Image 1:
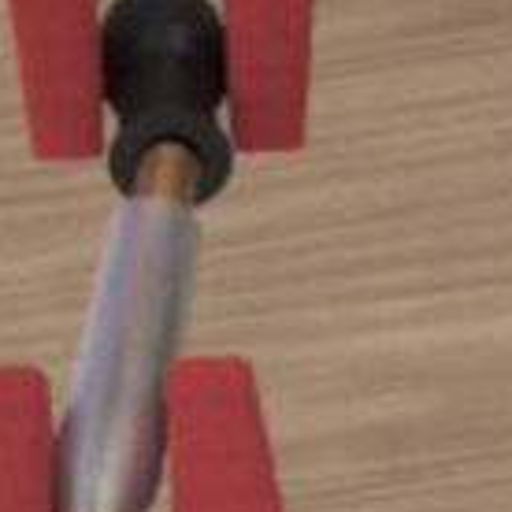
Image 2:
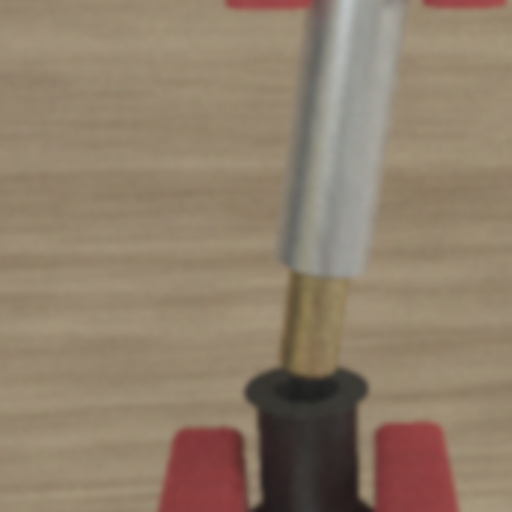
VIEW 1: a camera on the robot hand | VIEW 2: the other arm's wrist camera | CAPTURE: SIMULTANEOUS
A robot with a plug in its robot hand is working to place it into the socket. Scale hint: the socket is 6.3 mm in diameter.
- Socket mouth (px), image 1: (170, 160)
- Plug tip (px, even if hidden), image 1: (170, 162)
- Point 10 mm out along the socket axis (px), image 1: (174, 224)
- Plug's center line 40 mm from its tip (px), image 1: (107, 462)
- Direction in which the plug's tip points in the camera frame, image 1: [0.09, -0.67, 0.74]
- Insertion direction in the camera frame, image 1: [-0.07, -0.66, 0.75]
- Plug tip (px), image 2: (305, 371)
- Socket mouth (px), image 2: (306, 389)
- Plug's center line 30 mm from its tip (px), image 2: (351, 49)
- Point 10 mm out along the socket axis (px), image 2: (303, 290)
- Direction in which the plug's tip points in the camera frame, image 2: [-0.16, 0.90, 0.41]
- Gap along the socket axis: 0.26 cm
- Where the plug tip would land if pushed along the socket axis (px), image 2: (306, 396)
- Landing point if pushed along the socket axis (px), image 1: (169, 147)

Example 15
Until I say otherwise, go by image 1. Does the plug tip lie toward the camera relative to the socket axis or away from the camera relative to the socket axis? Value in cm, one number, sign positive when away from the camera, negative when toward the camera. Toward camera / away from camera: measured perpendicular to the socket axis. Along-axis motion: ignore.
-0.15

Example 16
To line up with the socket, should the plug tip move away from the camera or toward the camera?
Away

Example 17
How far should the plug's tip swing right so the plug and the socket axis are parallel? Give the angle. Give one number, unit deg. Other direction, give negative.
-9

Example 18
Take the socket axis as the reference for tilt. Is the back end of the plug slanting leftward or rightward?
It slants leftward.

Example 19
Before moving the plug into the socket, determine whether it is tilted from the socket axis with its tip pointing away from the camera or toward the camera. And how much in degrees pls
Toward, 1°
